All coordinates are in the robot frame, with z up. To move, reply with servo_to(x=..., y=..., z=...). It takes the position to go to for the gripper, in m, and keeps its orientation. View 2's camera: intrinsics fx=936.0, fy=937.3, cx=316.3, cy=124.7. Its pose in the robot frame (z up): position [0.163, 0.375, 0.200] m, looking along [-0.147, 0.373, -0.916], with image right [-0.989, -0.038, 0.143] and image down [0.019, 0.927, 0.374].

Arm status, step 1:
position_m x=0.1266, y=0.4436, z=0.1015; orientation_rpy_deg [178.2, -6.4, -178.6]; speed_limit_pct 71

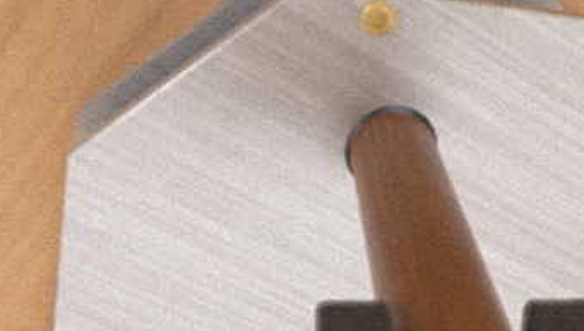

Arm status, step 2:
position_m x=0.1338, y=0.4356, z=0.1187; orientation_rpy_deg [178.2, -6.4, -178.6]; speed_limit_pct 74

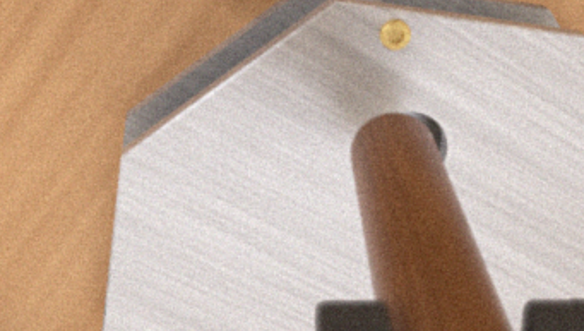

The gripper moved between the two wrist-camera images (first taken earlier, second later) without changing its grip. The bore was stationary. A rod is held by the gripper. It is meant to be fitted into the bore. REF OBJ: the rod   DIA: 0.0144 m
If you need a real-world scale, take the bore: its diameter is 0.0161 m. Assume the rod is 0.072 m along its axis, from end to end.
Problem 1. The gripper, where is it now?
x=0.1338, y=0.4356, z=0.1187
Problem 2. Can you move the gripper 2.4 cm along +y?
servo_to(x=0.1338, y=0.4596, z=0.1187)
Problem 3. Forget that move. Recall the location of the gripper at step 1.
x=0.1266, y=0.4436, z=0.1015
